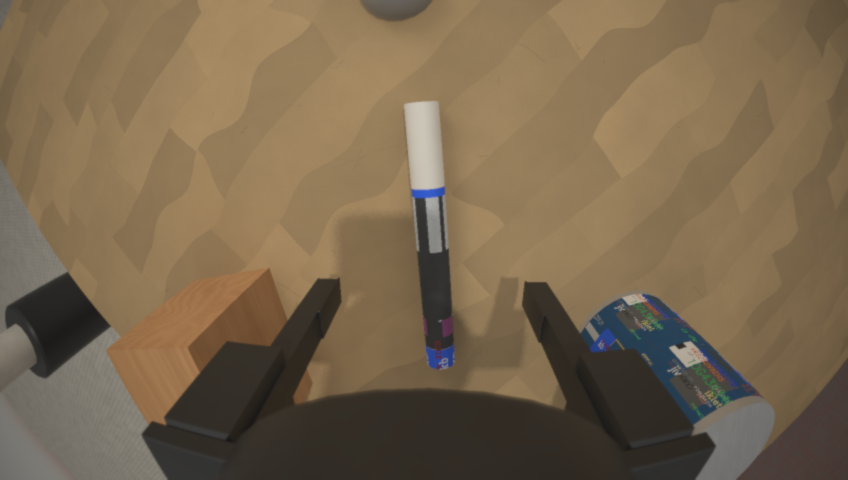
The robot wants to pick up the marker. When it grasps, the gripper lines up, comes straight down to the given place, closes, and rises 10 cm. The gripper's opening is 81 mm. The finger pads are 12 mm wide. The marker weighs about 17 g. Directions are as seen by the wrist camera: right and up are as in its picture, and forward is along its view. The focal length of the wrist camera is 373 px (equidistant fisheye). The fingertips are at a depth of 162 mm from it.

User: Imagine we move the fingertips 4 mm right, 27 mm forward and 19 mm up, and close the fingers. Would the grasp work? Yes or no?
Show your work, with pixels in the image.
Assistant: Open fingertips: (360, 246) and (517, 248)
Their height above the table: 6 mm
Way in: clear.
The fingers overlap it by 10 mm from their tips.
Width at the pads: 16 mm
Once gripped, the pads press on it head-on.
Weight: about 17 g
Center of mass: (432, 245), 2 mm horizontally from the middle of where it's gripped
The pads can hold that.
Answer: Yes

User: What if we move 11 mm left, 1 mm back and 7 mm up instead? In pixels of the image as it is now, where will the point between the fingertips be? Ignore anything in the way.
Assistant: (405, 276)
